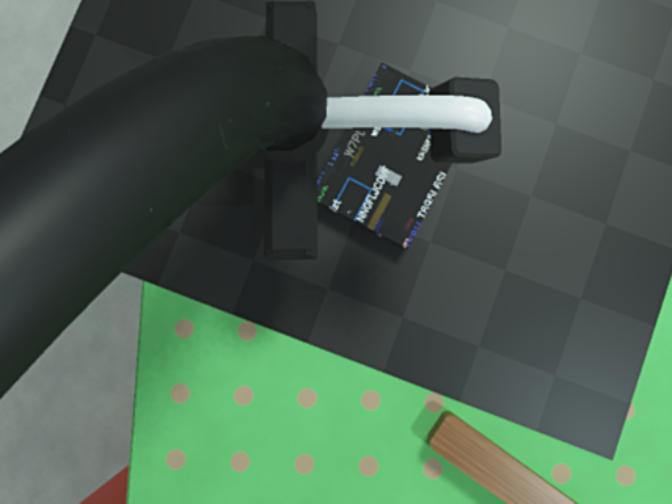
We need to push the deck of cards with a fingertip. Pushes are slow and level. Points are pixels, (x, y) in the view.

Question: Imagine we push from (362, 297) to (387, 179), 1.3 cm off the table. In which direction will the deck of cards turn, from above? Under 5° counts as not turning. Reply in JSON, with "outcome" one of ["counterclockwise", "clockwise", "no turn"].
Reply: {"outcome": "no turn"}
